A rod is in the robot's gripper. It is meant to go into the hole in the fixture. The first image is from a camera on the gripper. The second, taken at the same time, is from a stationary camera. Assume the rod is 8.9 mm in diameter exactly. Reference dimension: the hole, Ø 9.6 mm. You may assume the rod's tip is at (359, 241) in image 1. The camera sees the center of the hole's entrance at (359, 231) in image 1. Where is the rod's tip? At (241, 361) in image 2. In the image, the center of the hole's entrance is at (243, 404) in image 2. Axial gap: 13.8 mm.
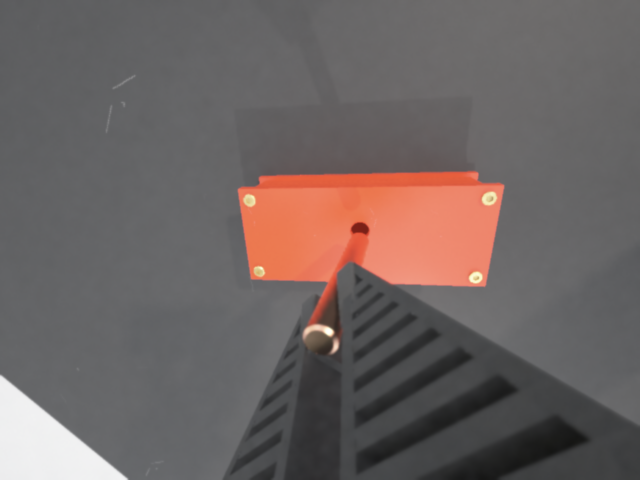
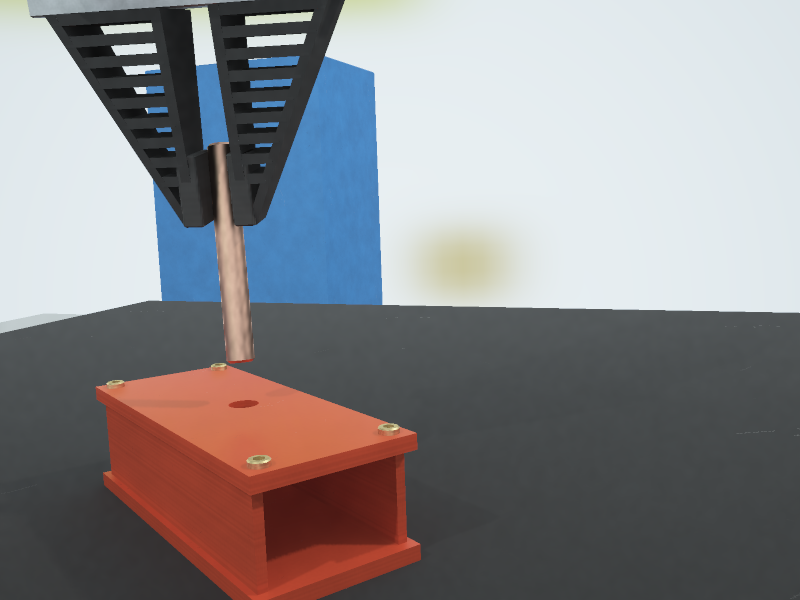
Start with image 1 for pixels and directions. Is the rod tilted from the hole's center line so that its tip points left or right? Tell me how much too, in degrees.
7 degrees right
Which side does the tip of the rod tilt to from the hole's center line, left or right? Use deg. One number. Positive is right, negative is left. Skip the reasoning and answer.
7
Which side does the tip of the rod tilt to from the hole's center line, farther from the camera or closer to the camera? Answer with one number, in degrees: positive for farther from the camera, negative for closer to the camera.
1
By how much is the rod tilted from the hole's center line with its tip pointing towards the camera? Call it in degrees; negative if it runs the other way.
-1
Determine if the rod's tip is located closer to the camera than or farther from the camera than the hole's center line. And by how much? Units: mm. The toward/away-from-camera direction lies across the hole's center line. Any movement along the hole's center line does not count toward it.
0.0 mm
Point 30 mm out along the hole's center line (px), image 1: (358, 257)
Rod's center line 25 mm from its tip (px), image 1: (350, 265)
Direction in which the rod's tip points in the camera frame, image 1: [0.26, -0.35, 0.90]
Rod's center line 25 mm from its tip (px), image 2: (233, 283)
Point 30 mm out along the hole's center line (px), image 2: (237, 311)
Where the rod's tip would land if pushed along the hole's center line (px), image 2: (243, 404)
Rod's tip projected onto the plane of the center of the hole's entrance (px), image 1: (359, 231)
